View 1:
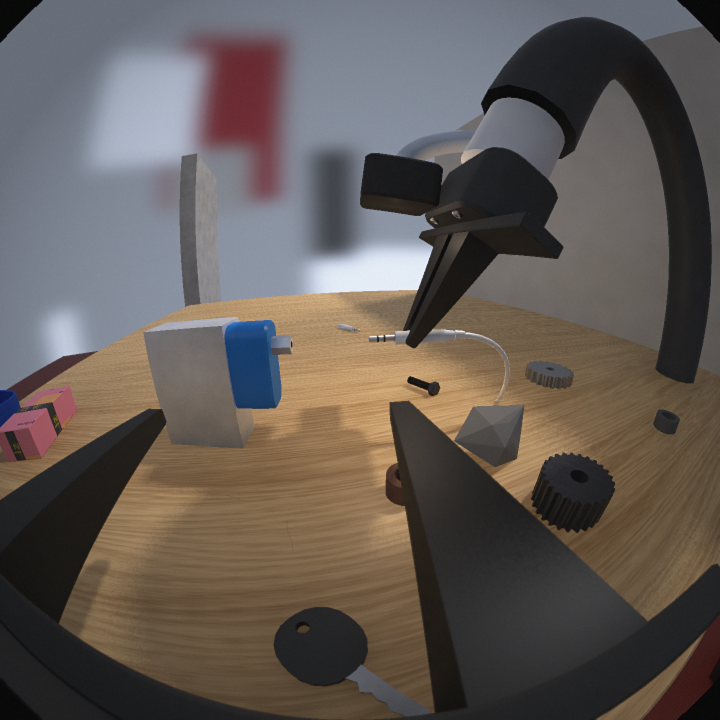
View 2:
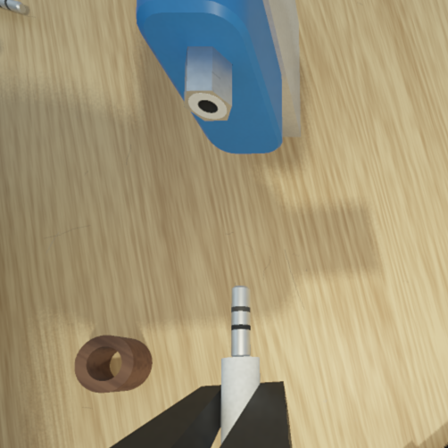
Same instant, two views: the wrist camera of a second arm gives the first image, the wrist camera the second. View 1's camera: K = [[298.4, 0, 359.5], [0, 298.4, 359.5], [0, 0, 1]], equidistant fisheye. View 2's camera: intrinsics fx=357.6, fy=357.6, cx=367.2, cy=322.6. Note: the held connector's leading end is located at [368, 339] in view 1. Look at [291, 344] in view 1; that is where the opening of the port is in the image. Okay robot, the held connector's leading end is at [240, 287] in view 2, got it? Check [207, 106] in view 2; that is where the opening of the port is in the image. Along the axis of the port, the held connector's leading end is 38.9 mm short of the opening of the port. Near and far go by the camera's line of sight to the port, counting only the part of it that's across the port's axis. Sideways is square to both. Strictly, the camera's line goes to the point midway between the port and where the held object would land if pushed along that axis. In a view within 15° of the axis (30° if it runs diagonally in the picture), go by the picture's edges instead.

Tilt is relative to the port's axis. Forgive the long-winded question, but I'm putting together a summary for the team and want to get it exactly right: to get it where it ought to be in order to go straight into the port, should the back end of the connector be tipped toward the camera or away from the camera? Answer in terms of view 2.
Away

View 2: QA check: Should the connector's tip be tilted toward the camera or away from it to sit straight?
The tip should be tilted 2° toward the camera.

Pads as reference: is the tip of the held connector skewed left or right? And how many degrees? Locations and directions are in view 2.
0°

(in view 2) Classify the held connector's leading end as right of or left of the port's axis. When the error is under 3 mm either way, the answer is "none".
Right
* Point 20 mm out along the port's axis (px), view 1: [331, 343]
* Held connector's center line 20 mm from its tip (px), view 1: [406, 337]
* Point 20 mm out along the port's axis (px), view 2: [206, 196]
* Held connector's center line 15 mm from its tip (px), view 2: [240, 363]
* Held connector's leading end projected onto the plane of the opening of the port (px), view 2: [242, 107]
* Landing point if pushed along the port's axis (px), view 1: [293, 341]

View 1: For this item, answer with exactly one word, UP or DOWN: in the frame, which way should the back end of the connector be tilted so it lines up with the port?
DOWN

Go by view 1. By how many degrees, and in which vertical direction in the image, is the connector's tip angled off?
2° down

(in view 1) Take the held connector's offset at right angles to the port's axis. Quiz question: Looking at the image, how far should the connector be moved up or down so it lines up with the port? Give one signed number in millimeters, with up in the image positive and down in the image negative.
-1.5 mm

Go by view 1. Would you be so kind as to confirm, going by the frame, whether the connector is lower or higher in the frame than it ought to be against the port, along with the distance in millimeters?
Higher, 1.5 mm
